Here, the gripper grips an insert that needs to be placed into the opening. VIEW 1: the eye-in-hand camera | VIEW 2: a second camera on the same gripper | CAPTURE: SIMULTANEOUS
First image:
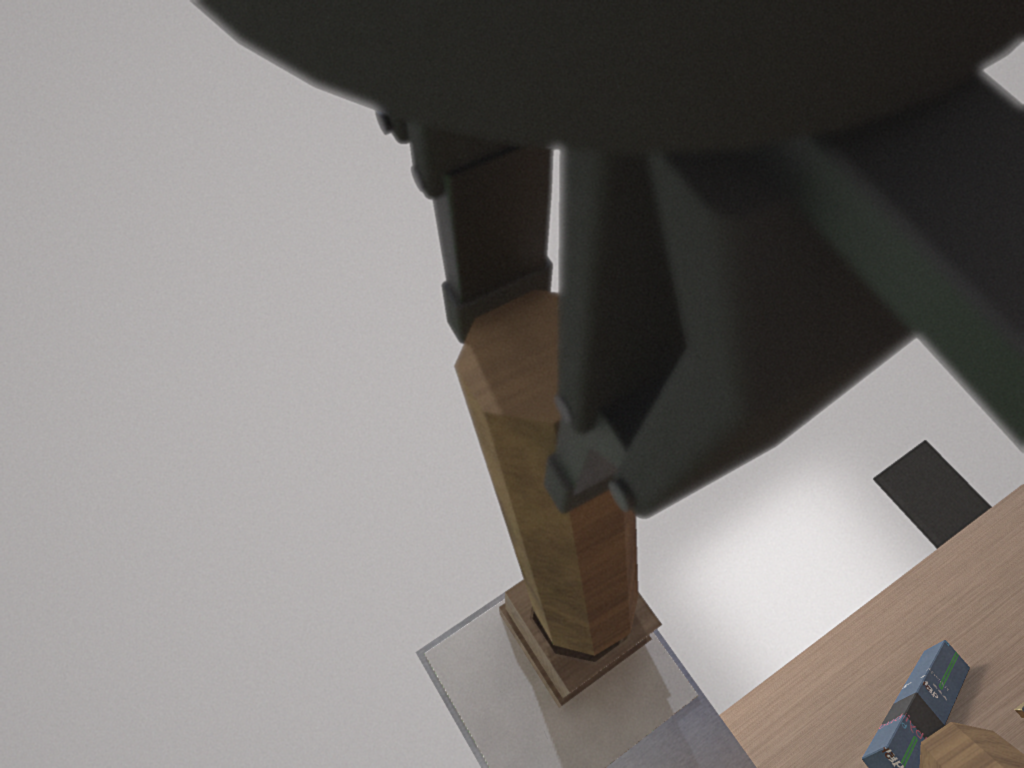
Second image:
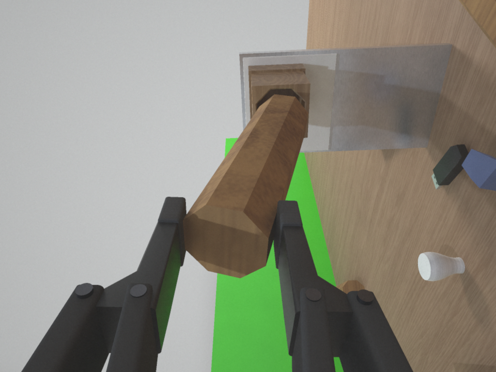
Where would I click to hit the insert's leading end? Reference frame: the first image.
(585, 602)
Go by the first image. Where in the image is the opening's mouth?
(582, 608)
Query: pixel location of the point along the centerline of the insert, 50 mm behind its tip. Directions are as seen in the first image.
(574, 538)
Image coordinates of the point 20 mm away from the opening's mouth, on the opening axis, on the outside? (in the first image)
(588, 598)
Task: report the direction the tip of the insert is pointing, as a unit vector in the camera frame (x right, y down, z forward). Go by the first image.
[0.15, 0.62, 0.77]
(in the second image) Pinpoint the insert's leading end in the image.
(282, 119)
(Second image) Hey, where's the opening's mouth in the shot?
(280, 112)
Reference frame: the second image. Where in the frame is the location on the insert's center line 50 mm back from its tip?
(268, 149)
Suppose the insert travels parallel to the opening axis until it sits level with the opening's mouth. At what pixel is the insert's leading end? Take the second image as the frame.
(280, 113)
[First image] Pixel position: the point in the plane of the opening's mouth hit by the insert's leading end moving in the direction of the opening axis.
(582, 608)
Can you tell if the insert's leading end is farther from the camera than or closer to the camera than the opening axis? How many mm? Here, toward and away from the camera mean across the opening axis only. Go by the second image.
farther, 0.2 mm
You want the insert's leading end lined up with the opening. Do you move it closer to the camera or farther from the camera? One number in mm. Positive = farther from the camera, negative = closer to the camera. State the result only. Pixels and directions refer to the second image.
-0.2
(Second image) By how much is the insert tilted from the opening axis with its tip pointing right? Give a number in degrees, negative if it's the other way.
15
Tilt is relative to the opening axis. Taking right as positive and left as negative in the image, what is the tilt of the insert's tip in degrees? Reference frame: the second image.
15°
